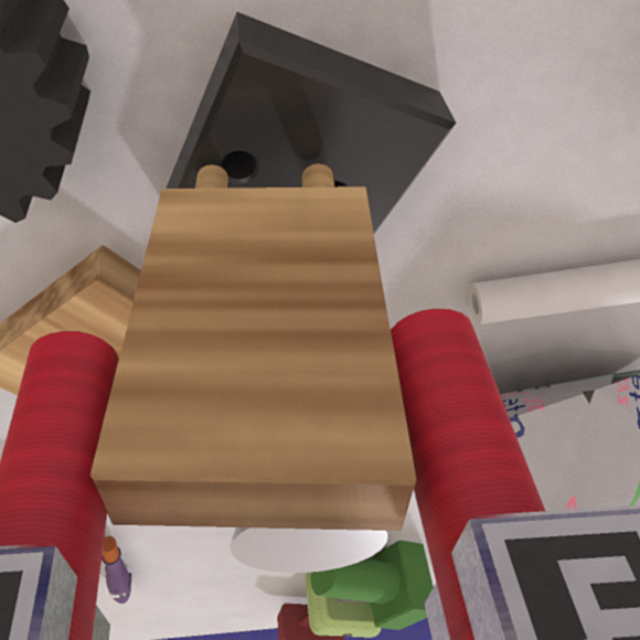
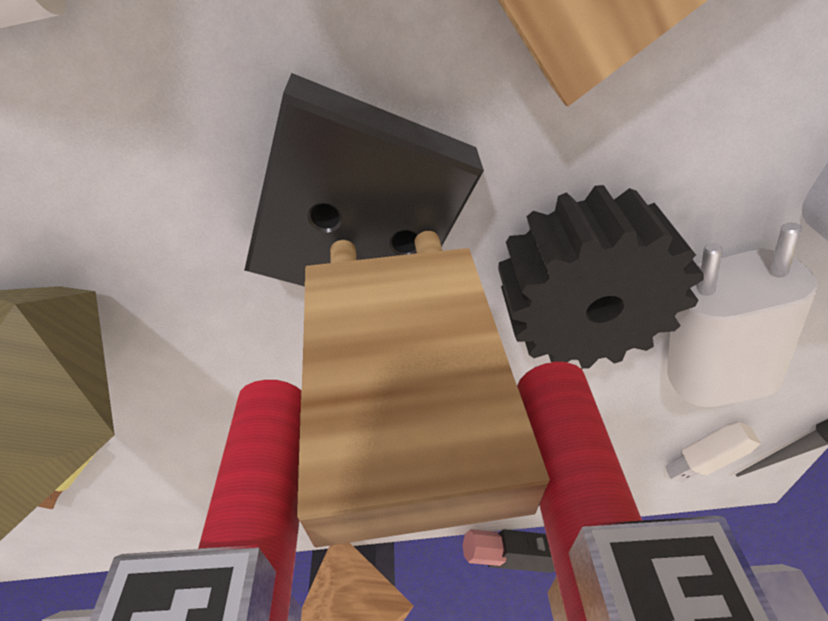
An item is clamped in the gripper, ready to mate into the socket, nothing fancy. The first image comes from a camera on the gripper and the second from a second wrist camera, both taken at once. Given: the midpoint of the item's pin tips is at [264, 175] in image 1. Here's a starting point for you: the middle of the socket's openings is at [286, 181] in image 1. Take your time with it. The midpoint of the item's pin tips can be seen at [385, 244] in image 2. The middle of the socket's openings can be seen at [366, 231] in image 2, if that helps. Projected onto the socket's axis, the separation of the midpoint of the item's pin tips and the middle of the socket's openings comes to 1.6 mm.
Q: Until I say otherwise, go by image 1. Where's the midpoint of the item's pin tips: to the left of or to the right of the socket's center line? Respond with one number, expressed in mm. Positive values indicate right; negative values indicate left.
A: -4
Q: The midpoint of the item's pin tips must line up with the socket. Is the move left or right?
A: right
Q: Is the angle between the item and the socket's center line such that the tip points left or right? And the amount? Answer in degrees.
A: right, 4.6°
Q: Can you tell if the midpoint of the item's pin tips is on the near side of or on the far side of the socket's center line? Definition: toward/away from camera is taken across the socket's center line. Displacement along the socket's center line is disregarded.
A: near side
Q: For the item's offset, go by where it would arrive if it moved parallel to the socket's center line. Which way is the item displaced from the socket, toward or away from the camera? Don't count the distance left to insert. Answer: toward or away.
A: toward
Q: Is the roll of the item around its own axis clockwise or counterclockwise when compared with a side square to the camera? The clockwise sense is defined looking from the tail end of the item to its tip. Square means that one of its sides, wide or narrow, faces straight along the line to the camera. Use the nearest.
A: counterclockwise
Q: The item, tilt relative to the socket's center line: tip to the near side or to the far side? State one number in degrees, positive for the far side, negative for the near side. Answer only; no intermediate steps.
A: 2.8
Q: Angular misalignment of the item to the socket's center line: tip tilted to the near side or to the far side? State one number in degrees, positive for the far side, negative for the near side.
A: 2.8
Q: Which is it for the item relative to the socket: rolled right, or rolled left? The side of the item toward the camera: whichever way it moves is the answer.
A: left
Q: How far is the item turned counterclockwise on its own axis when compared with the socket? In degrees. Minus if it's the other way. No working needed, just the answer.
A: 24.8
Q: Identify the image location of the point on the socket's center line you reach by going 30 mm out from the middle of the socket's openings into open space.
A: [301, 291]
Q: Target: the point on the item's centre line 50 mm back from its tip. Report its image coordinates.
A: [257, 387]
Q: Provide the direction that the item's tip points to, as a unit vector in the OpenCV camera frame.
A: [0.04, -0.67, 0.74]
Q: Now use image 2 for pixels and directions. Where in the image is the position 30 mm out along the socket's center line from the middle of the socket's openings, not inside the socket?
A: [363, 317]
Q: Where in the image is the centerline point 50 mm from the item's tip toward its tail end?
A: [412, 421]
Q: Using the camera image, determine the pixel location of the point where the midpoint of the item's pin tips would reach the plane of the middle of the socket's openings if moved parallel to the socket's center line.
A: [385, 240]
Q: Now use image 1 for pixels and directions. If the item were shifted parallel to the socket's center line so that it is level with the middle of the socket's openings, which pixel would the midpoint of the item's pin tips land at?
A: [264, 170]
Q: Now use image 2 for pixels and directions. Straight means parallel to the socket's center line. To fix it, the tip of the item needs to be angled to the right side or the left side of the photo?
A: It needs to be angled to the right side.
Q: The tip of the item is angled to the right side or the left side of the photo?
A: It is angled to the left side.
